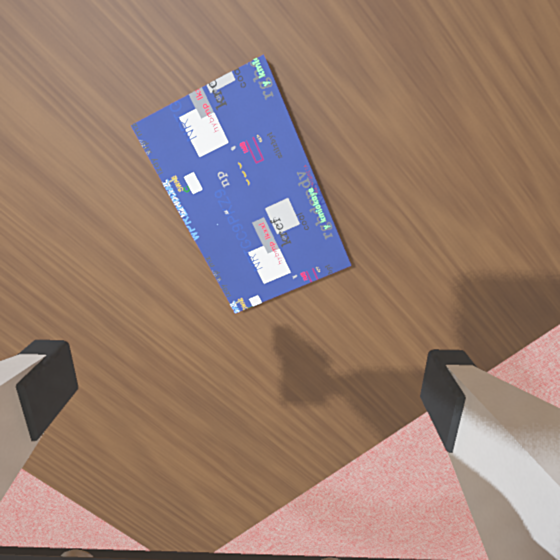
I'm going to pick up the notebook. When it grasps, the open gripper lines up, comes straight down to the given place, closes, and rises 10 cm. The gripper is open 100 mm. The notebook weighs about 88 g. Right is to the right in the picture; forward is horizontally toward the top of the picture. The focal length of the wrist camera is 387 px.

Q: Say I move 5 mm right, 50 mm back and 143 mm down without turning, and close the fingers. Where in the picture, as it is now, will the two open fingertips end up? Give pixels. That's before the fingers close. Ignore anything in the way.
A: [203, 305] and [351, 309]

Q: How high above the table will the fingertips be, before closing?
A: 2 mm

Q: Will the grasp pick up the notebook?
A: No
